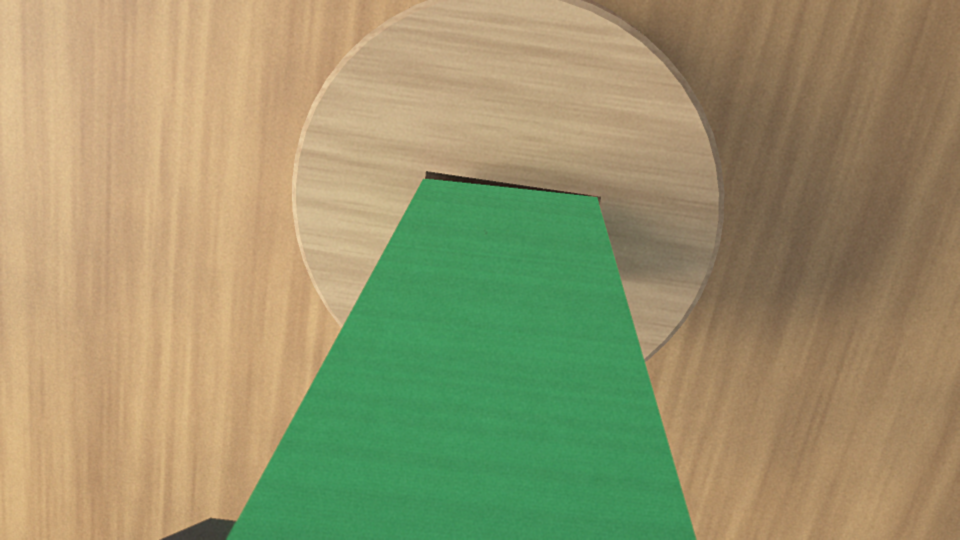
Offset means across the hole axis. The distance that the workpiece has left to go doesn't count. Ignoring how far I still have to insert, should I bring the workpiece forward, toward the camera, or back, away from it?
I should bring it back.

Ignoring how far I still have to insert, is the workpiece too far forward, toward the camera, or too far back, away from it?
It's too far forward.

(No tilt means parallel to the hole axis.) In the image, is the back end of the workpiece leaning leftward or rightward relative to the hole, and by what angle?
Rightward, 3°

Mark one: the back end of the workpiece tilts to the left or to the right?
right

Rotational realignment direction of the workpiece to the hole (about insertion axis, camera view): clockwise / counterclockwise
clockwise

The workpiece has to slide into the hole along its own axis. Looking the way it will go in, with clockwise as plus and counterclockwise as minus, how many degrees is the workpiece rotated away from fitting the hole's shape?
-2°
